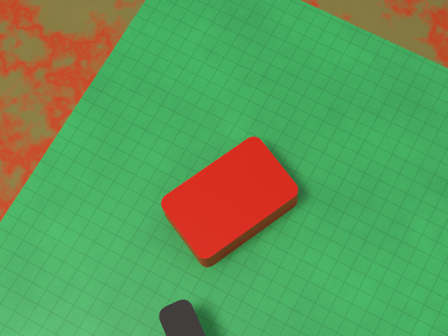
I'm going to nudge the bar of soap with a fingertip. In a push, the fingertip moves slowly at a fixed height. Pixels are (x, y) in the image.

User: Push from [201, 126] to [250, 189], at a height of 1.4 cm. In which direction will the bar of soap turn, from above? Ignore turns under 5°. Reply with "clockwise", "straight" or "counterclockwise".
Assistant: clockwise
